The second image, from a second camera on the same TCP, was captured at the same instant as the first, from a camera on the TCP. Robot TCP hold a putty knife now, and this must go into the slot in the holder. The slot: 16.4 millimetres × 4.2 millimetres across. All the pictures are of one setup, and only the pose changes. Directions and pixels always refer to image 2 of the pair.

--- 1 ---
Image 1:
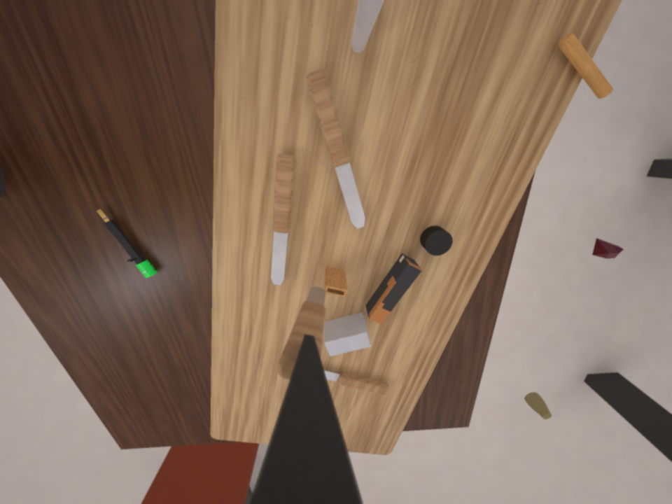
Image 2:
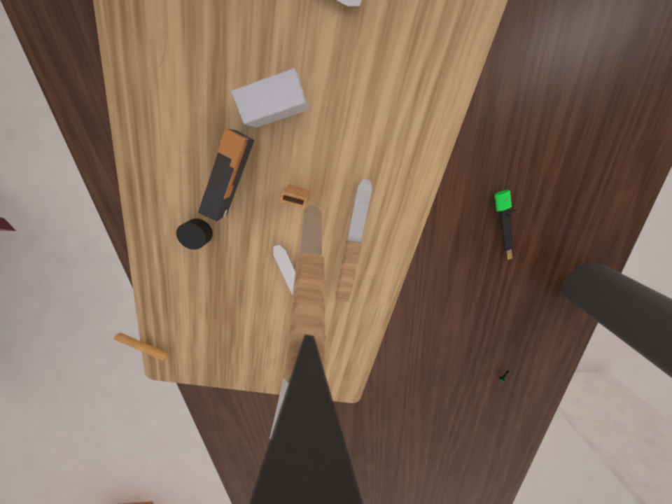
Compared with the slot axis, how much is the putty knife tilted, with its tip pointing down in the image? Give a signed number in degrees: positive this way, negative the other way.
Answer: -18
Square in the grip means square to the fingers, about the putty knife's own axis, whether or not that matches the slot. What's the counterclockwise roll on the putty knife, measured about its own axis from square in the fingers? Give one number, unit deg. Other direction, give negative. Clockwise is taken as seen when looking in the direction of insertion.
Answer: 1
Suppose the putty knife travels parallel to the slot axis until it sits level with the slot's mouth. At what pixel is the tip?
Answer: (313, 206)

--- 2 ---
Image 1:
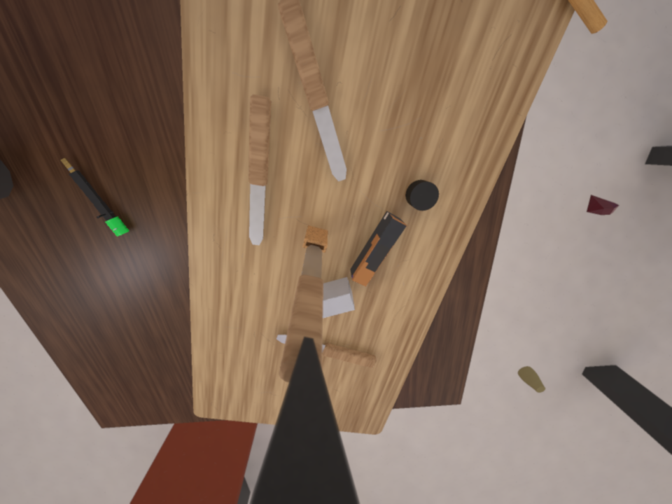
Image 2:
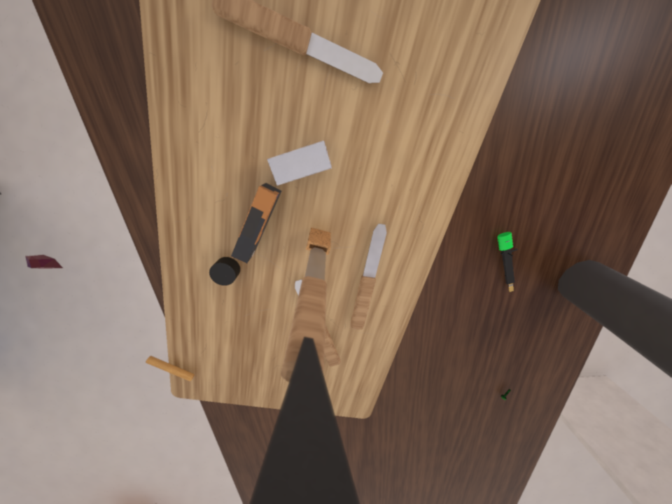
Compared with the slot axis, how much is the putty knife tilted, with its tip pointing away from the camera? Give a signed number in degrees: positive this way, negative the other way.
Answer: 0
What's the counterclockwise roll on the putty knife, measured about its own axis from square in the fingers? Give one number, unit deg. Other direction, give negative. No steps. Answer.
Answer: 0
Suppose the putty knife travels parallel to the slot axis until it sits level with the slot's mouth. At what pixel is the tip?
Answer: (318, 248)

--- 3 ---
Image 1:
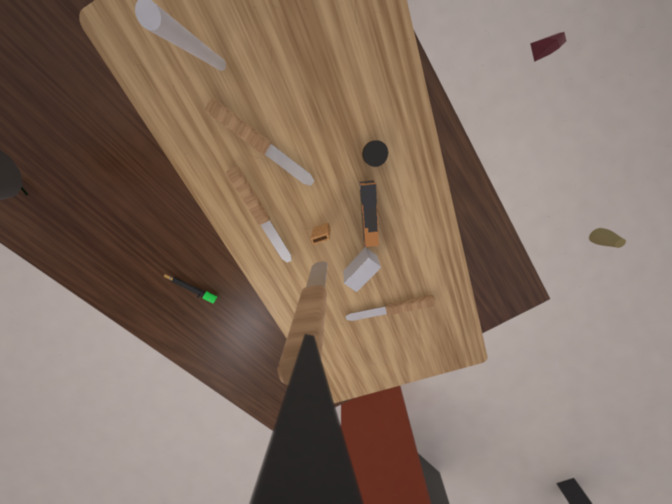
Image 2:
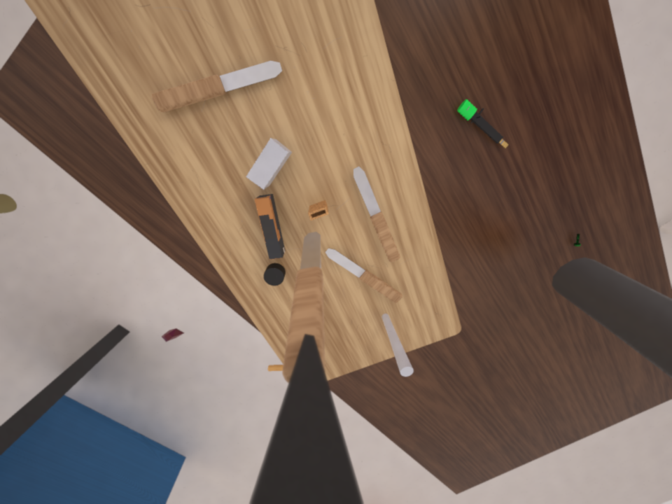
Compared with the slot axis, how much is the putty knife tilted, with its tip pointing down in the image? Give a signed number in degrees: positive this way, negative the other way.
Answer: -7
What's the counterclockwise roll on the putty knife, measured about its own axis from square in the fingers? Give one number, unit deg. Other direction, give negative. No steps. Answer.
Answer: 26
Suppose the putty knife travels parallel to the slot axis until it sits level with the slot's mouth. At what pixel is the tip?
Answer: (314, 215)
